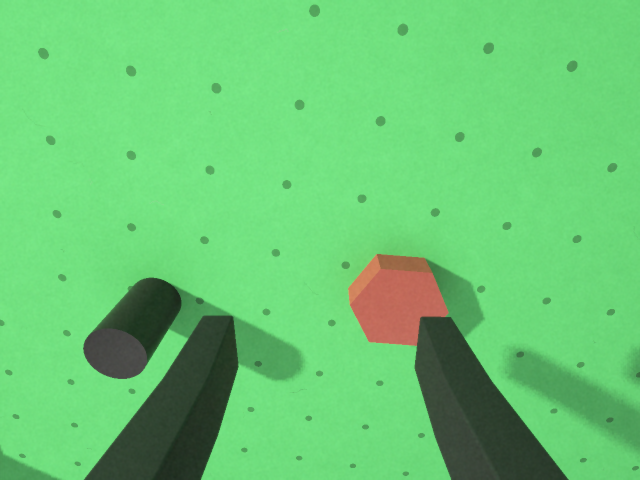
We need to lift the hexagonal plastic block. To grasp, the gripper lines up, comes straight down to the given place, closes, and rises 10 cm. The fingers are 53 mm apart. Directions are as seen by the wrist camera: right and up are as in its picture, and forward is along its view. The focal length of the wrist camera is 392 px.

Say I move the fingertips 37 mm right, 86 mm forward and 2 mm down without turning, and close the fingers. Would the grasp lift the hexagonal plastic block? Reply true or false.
true
